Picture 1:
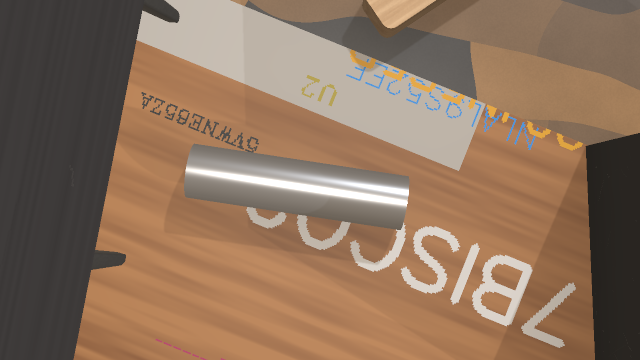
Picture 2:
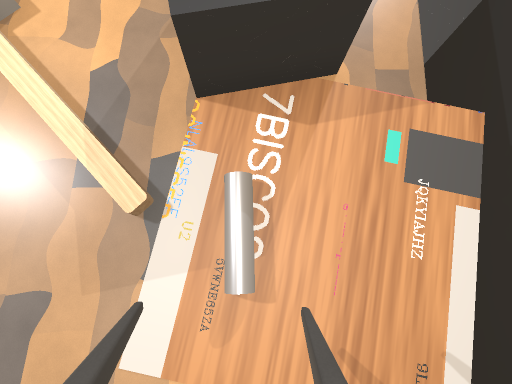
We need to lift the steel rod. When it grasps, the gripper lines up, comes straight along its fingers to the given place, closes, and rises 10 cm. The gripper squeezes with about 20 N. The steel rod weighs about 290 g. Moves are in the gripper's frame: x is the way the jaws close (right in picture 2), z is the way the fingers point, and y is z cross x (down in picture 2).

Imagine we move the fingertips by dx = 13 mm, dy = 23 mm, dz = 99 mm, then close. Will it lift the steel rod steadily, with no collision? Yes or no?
Yes
